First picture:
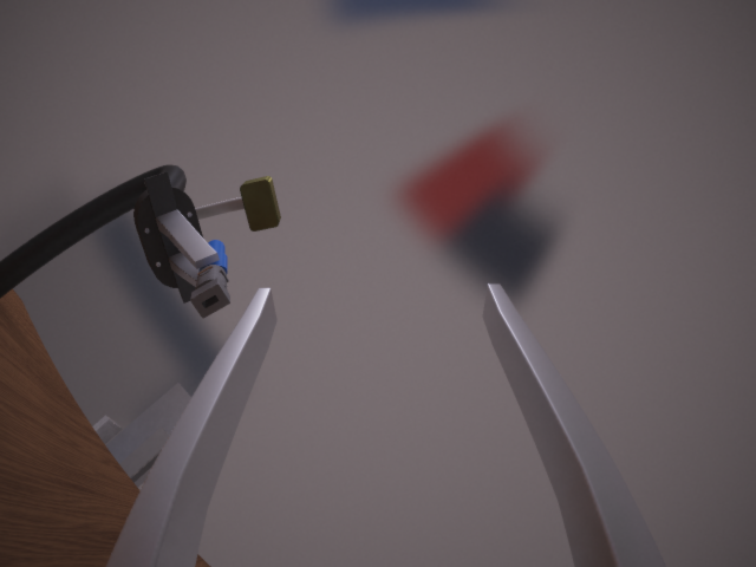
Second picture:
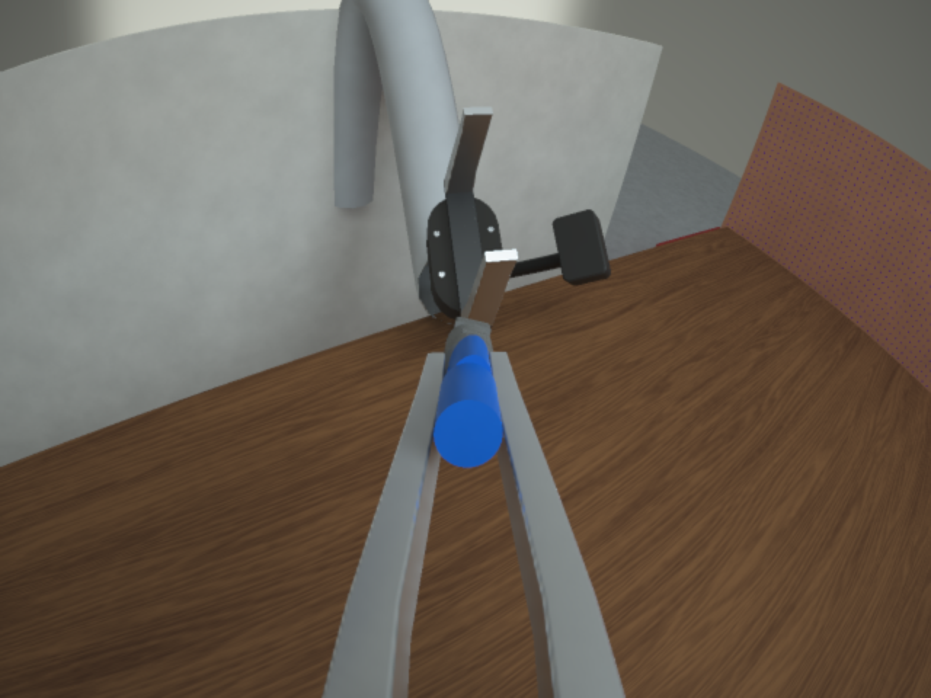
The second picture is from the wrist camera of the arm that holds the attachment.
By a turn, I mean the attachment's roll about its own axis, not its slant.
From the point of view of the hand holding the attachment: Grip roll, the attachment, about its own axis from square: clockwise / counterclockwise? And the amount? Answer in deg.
14° clockwise

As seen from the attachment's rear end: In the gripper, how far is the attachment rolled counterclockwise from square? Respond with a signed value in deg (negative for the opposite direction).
-14

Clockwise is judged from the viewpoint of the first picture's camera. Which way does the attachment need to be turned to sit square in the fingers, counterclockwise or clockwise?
Clockwise
